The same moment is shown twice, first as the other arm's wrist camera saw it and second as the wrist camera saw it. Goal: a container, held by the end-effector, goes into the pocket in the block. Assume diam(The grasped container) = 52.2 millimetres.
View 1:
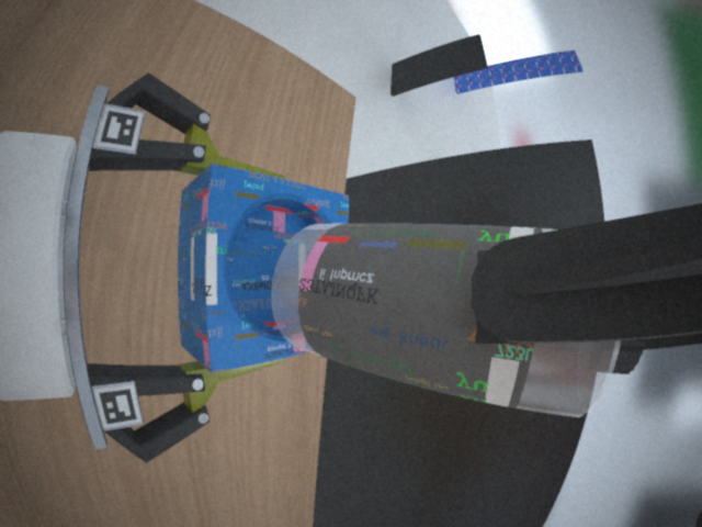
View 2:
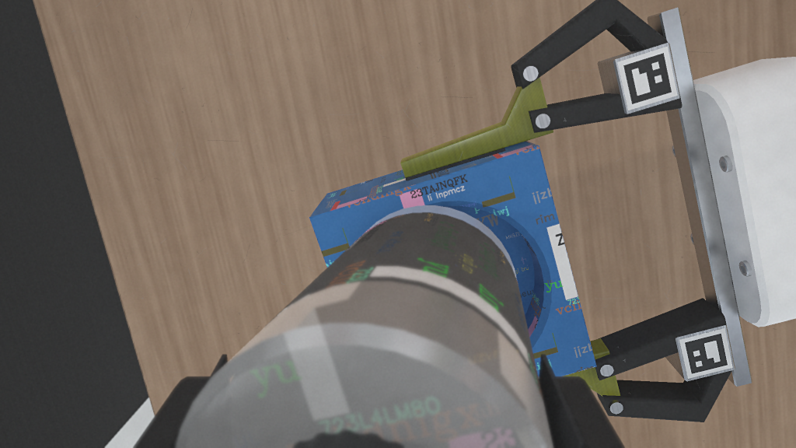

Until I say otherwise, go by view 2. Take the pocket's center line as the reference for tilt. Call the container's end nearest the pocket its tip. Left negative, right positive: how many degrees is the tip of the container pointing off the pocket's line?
7.4°
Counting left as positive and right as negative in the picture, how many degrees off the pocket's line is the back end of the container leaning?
7.4°
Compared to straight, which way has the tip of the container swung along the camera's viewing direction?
Away from the camera
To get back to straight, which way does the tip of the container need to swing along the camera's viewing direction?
Toward the camera
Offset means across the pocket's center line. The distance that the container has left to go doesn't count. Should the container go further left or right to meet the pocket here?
right
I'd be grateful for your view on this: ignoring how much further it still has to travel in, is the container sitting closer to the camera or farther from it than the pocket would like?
closer
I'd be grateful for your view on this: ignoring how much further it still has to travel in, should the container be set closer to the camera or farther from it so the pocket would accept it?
farther
